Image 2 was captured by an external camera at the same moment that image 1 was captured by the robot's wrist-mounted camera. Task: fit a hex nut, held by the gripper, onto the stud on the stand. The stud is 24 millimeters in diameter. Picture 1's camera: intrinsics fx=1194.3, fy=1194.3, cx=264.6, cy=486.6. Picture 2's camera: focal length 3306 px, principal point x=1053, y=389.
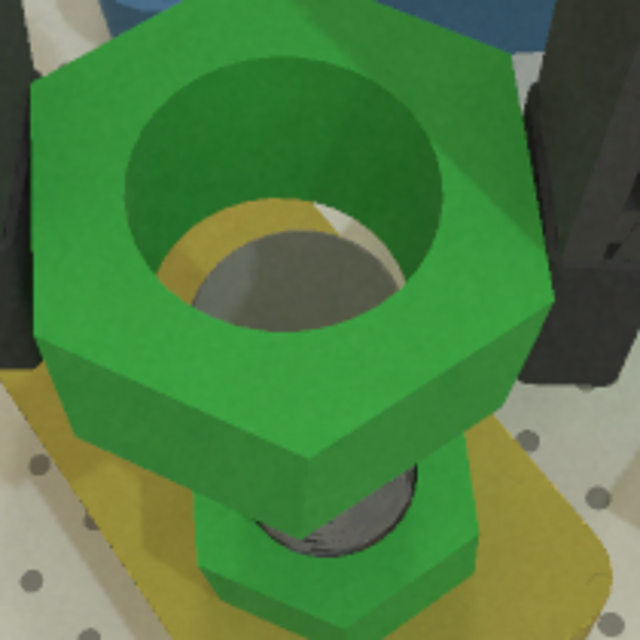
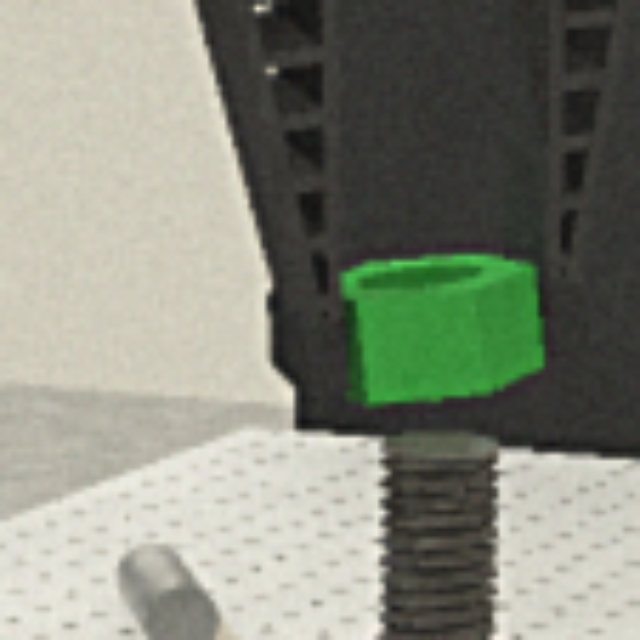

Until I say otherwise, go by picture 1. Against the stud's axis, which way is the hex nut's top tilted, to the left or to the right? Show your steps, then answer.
Leading end at x=279, y=312
20 mm back along its center line: x=283, y=191
If it were straight, that would be at x=249, y=190
The difference has a component of 33.2 px to the right
At about 13.0 px/mm, that's 33.2 / 13.0 = 2.6 mm
Its top leans asin(2.6 / 20) = 7° that way, so its leading end points to the left
Final answer: right
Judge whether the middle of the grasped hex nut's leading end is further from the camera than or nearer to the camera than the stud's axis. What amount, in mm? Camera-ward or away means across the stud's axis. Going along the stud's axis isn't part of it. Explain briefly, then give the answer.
Picture 1: leading end at x=279, y=312, stud at x=294, y=323
Picture 2: leading end at x=431, y=378, stud at x=440, y=442
Let g be the gap along the axis, d the offset away from picture 1's camera, and s the offset to the right in picture 1
s ≈ -1.1 mm
In picture 1 it looks 1.3 mm out along the axis: 0.47 g + 0.88 d + 0.01 s = 1.3
In picture 2 it looks 12.6 mm out along the axis: 0.98 g - 0.15 d - 0.11 s = 12.6
Solving: g = 12.0 mm, d = -4.9 mm
Final answer: 4.9 mm nearer
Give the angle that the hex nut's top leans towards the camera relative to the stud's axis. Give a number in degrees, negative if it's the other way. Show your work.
Leading end at x=279, y=312
20 mm back along its center line: x=283, y=191
If it were straight, that would be at x=249, y=190
The difference has a component of 8.1 px nearer to the camera
At about 11.01 px/mm, that's 8.1 / 11.01 = 0.7 mm
Its top leans asin(0.7 / 20) = 2° that way, so its leading end points further from the camera
Final answer: +2
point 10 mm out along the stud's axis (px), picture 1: x=282, y=274
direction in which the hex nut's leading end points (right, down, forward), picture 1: [0.00, 0.33, 0.94]
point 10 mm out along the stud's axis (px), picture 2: x=441, y=392
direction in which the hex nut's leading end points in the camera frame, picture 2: [0.07, 0.97, 0.23]
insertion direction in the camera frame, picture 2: [-0.05, 0.99, 0.16]
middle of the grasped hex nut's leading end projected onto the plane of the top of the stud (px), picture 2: x=430, y=437
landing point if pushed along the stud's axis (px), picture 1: x=293, y=367
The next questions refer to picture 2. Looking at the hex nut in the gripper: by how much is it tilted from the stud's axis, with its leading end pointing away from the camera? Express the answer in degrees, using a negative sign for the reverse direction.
+3
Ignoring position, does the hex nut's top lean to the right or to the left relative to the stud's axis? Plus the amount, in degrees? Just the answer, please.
7° left
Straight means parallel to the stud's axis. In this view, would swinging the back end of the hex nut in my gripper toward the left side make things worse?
Yes
